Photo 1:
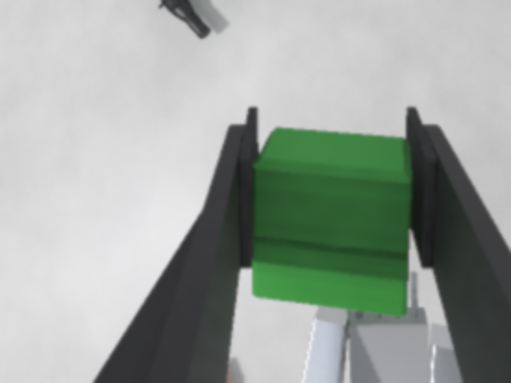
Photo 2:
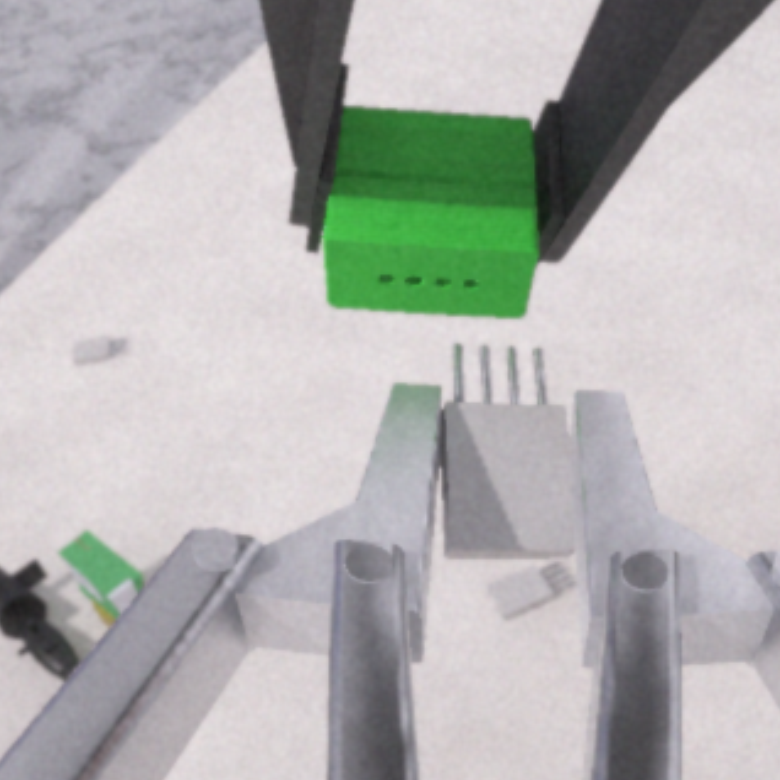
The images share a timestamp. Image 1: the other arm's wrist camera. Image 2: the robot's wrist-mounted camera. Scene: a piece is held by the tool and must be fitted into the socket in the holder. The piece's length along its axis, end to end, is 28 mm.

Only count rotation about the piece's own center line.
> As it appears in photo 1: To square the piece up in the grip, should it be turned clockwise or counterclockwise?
Clockwise
